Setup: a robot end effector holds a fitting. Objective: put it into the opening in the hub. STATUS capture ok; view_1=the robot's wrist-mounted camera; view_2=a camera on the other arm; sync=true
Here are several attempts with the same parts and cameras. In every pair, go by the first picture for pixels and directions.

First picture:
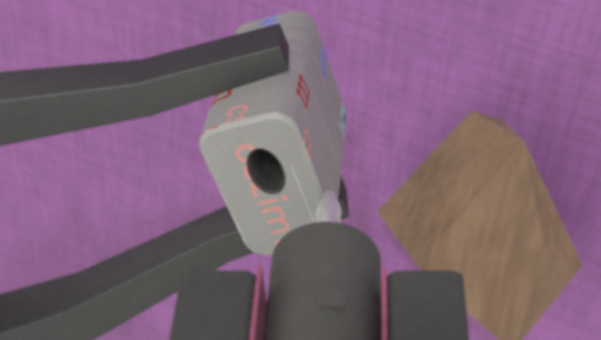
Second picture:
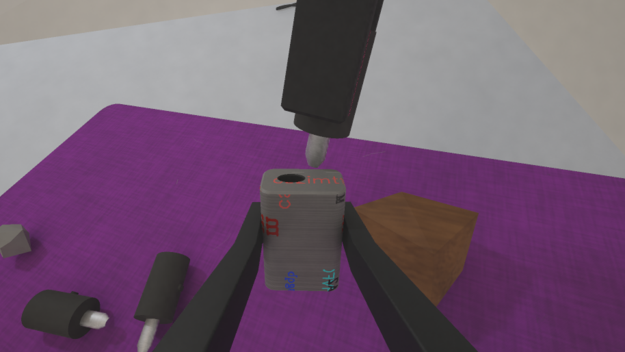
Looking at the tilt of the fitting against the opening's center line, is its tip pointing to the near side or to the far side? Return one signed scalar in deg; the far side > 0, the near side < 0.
-9
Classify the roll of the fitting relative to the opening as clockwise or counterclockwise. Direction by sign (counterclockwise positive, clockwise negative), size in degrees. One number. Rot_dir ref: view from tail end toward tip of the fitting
-25
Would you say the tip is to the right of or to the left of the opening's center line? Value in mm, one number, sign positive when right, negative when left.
11.2
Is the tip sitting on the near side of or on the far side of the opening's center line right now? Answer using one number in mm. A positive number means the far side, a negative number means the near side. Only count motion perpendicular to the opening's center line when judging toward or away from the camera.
3.0

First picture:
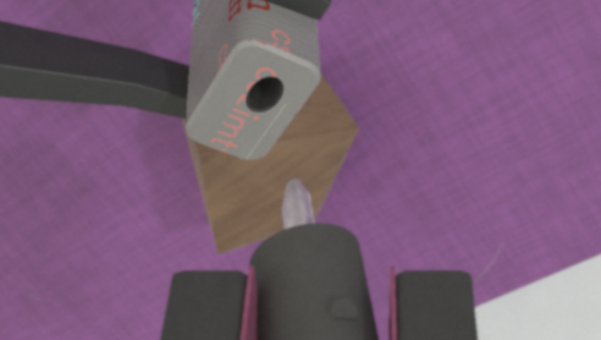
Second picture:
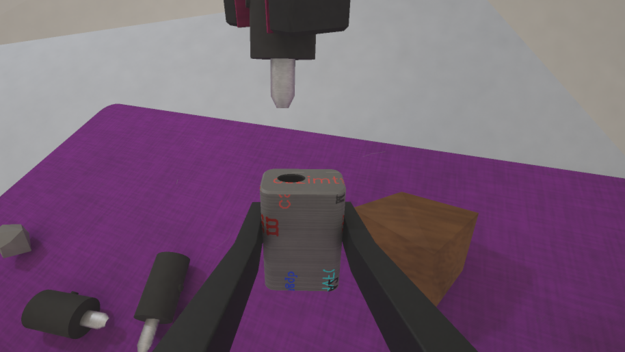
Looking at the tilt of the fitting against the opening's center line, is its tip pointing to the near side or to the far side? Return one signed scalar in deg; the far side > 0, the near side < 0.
-5
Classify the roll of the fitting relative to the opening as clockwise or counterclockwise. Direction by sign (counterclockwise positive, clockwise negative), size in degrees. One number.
11
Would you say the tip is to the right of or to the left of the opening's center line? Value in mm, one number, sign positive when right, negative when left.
4.6
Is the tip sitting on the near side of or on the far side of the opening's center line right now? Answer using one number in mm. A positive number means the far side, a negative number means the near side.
-0.6

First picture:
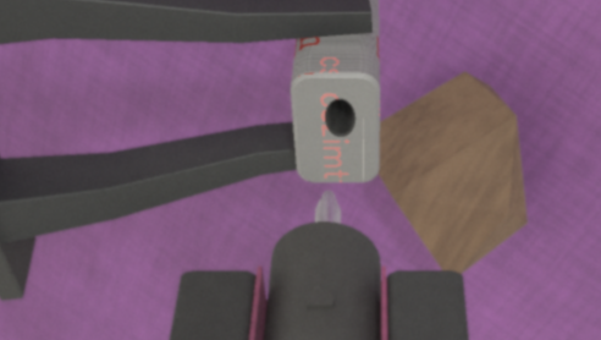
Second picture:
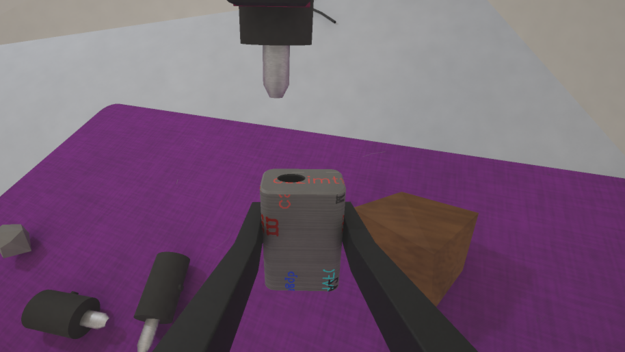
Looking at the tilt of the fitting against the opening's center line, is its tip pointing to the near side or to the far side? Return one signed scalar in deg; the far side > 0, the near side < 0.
-2
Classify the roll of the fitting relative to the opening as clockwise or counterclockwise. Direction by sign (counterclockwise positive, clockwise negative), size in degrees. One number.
0
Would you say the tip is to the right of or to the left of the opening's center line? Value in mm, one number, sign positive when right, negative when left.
-1.5
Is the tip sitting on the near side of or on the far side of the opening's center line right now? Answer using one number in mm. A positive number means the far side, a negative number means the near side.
-4.2

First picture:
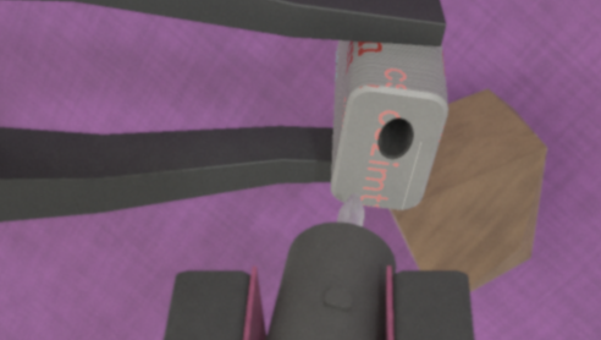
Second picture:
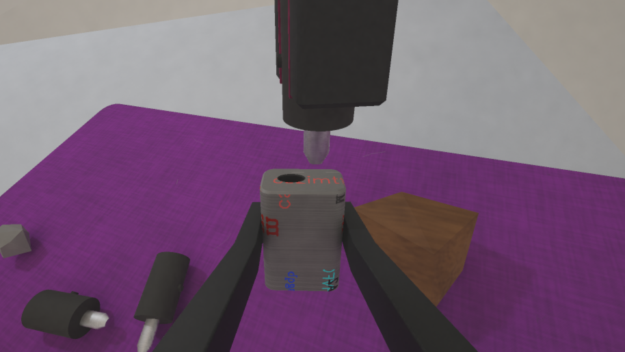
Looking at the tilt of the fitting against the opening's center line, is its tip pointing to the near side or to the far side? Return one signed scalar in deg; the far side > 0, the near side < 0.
1
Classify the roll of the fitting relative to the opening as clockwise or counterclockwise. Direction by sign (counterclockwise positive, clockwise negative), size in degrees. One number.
-2
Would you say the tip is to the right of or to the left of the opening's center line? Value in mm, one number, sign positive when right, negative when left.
-7.2
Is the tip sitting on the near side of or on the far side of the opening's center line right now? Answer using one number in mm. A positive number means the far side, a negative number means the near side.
6.5
